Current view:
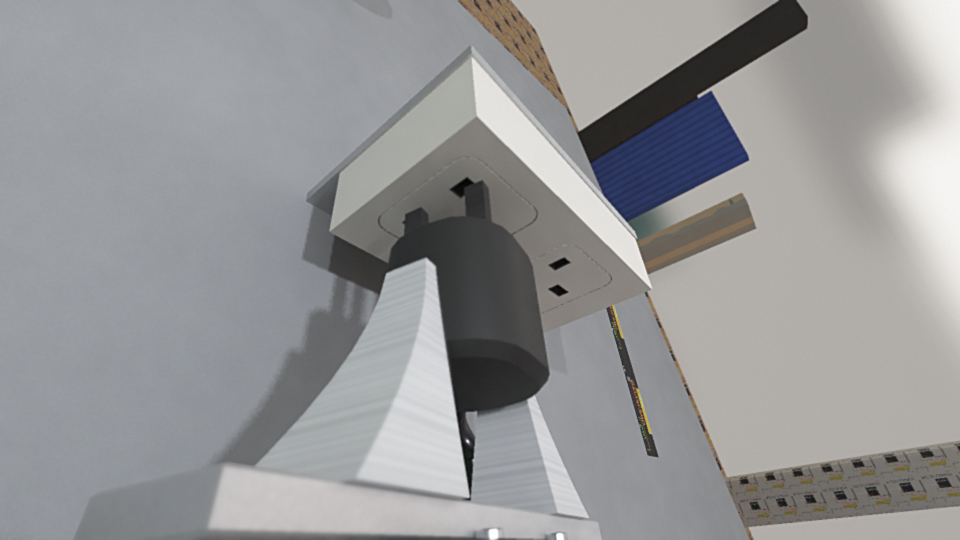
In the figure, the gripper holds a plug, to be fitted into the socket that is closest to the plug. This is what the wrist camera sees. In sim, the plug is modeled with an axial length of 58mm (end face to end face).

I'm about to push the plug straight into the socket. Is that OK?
Not yet. Turn the plug 12° counterclockwise, as seen from its tail end. Move the plug 0.8 mm left and 2.5 mm away from the camera. Then push it straight in.
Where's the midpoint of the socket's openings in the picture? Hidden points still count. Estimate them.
(458, 219)
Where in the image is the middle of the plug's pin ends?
(460, 217)
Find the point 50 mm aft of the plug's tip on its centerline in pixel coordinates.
(467, 358)
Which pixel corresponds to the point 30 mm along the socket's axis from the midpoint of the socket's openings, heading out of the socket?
(461, 294)
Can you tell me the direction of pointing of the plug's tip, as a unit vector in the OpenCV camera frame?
[-0.07, -0.83, 0.56]
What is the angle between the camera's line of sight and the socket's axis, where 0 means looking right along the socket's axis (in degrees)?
48°
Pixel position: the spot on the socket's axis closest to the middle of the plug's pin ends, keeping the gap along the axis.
(458, 222)
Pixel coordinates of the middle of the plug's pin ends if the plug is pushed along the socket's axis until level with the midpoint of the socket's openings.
(460, 214)
